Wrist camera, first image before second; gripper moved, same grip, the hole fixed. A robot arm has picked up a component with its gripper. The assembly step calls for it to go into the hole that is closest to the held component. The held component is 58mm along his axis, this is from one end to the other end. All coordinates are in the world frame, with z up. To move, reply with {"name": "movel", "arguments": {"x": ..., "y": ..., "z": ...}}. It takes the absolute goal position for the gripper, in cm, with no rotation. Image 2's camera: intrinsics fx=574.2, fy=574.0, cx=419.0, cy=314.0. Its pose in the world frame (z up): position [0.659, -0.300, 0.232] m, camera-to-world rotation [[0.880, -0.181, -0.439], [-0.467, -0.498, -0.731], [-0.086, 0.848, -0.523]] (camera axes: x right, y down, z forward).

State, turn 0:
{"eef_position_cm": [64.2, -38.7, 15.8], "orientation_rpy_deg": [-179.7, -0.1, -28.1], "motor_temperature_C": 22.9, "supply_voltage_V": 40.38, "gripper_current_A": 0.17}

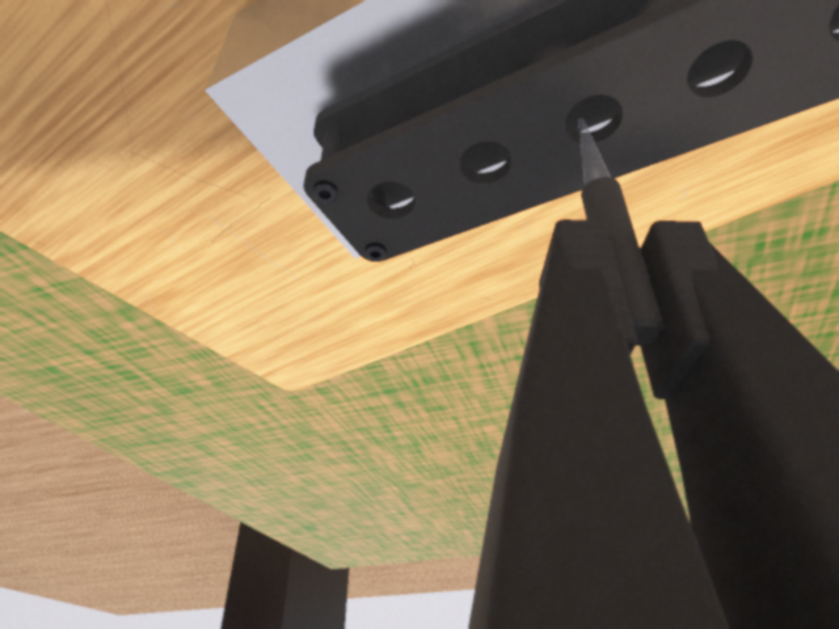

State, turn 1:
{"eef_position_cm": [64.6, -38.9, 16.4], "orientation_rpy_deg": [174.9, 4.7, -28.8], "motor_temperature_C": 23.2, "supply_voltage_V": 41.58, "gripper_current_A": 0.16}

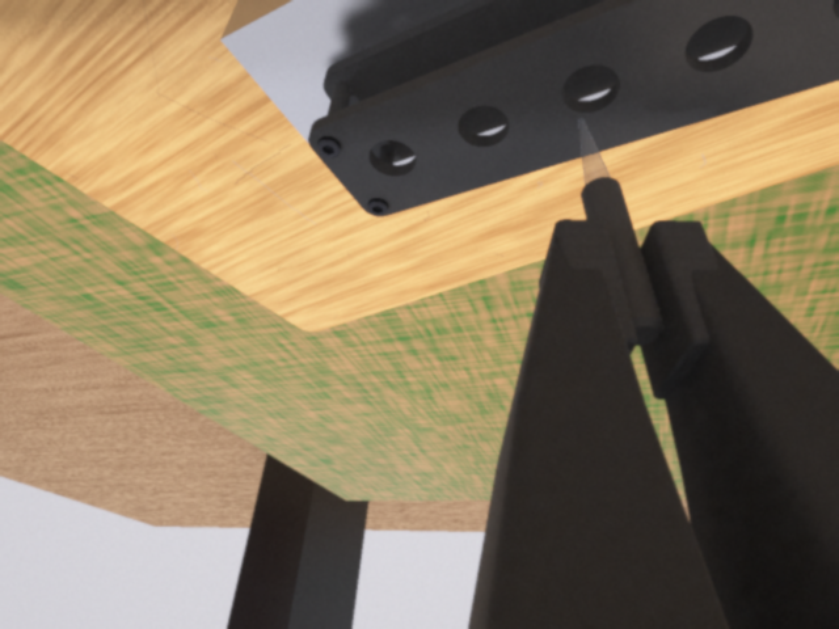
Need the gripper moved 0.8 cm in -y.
{"name": "movel", "arguments": {"x": 64.6, "y": -39.7, "z": 16.4}}
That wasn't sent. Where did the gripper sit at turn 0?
[64.2, -38.7, 15.8]
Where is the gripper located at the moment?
[64.6, -38.9, 16.4]
